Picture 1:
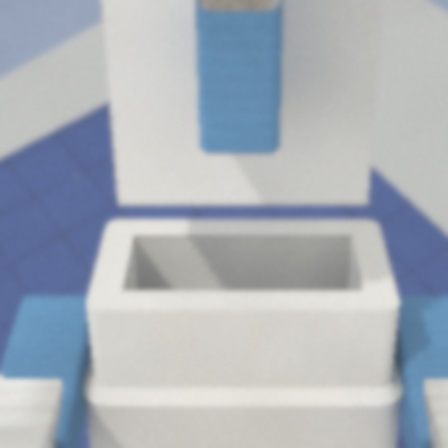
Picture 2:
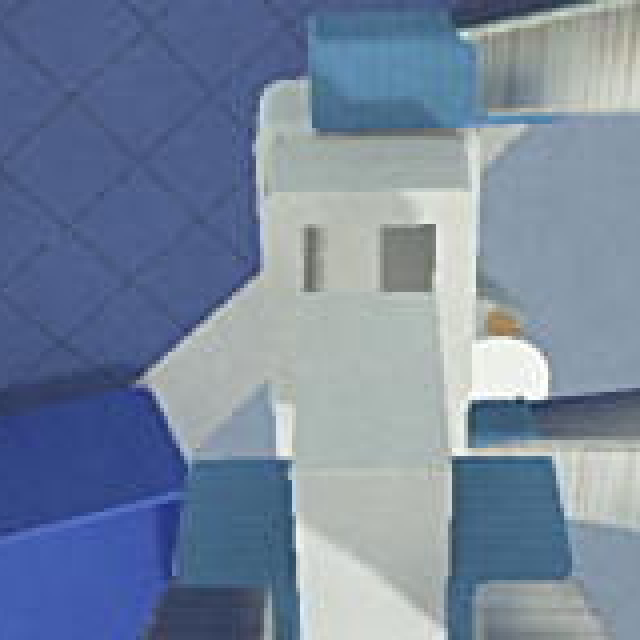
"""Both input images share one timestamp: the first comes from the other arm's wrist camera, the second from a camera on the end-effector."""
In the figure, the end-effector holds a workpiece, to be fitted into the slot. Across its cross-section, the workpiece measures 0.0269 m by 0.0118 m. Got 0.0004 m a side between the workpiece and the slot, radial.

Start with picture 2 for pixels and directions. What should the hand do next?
It's lined up and straight, so slide it straight in.

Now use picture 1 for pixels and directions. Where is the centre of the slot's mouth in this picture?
(242, 261)

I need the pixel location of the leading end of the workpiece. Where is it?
(242, 180)

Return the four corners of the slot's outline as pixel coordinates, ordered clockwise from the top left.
(133, 234), (352, 234), (364, 290), (121, 290)

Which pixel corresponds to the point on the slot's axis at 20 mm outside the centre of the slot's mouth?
(242, 105)

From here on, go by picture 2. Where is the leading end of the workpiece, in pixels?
(370, 412)

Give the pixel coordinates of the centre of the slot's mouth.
(370, 346)

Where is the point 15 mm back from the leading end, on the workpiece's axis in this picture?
(372, 519)

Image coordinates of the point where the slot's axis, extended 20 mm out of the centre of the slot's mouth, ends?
(371, 474)

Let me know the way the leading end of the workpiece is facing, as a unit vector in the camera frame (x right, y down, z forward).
[-0.01, -0.58, 0.82]

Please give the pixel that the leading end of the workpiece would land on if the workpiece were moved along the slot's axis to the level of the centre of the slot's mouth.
(370, 346)

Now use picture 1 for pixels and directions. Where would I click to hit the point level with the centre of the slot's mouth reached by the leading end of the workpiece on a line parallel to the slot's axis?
(242, 261)
